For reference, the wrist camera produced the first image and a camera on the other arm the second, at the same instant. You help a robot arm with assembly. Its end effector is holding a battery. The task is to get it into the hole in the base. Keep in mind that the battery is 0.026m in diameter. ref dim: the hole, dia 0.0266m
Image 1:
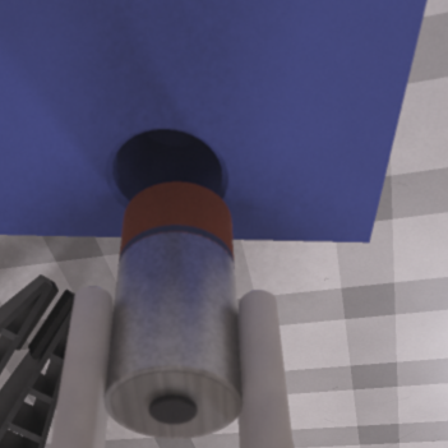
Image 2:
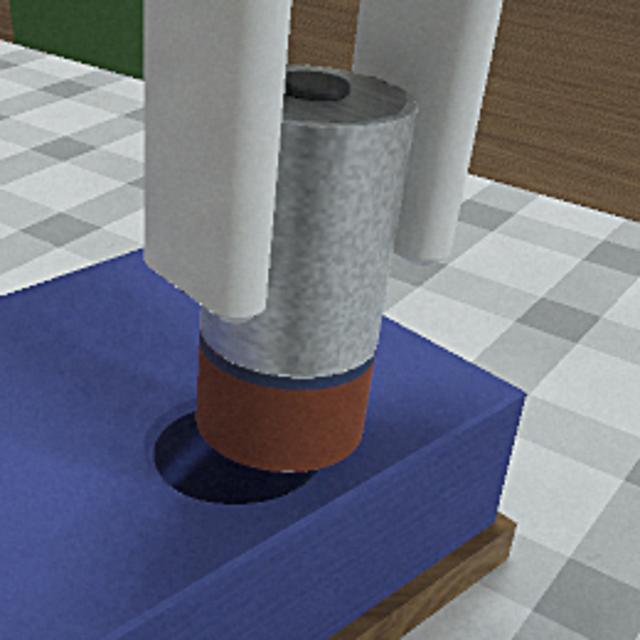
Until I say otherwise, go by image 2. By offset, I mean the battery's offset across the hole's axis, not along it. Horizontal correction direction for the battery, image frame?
left
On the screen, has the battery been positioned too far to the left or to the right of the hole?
It has been positioned too far to the right.
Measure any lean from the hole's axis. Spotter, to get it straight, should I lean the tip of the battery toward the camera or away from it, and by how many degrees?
Away from the camera, 2°
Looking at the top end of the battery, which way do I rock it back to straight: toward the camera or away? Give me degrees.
Toward the camera, 2°
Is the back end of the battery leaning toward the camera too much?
No
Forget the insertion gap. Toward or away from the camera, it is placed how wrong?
Too much toward the camera
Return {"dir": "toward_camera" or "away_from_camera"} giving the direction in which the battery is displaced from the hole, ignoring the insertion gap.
{"dir": "toward_camera"}
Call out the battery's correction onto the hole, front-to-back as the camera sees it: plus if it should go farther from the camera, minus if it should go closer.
+3.7 mm
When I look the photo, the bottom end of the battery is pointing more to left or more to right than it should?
left
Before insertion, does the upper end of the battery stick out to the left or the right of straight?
right
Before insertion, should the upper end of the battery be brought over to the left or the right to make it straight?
left
